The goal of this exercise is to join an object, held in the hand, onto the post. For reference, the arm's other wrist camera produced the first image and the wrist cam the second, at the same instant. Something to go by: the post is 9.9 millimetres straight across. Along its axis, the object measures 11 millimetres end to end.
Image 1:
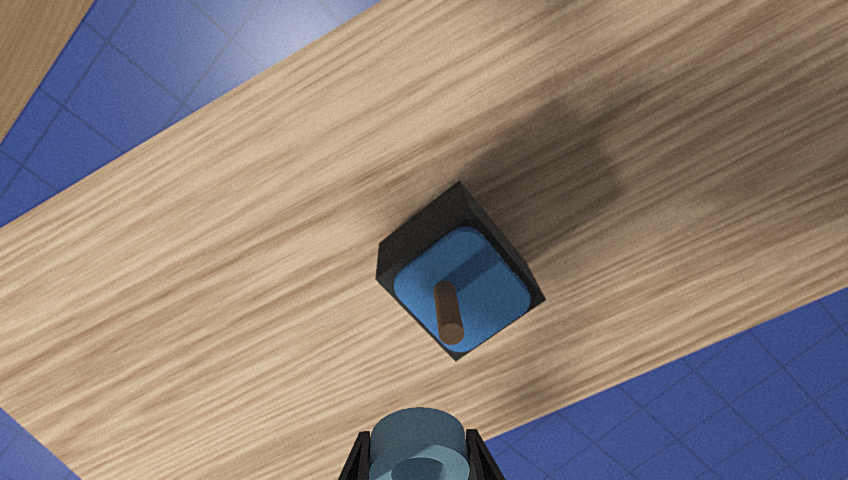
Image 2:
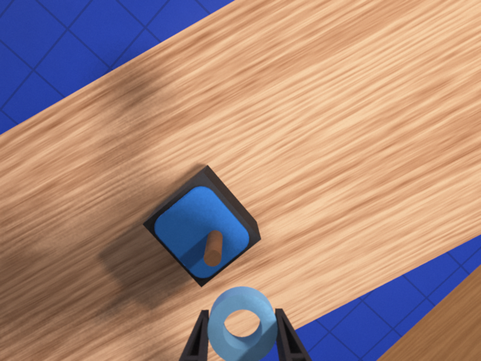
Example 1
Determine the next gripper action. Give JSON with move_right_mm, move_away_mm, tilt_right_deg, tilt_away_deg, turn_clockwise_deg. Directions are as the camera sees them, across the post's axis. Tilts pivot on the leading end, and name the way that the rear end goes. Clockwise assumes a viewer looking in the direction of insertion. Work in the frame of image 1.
{"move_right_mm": 14.2, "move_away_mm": 4.8, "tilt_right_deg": 1, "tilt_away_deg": -11, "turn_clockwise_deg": 0}
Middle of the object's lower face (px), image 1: [417, 436]
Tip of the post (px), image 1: [451, 334]
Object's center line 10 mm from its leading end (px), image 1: [419, 470]
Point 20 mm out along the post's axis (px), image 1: [456, 366]
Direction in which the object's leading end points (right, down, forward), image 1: [-0.04, -0.57, 0.82]
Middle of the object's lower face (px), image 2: [241, 318]
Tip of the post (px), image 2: [212, 258]
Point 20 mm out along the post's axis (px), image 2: [210, 273]
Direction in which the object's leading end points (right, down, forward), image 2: [-0.03, 0.02, 1.00]
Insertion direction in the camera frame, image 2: [-0.04, -0.17, 0.98]
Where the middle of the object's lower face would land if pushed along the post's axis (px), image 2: [238, 263]
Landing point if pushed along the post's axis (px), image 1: [413, 327]
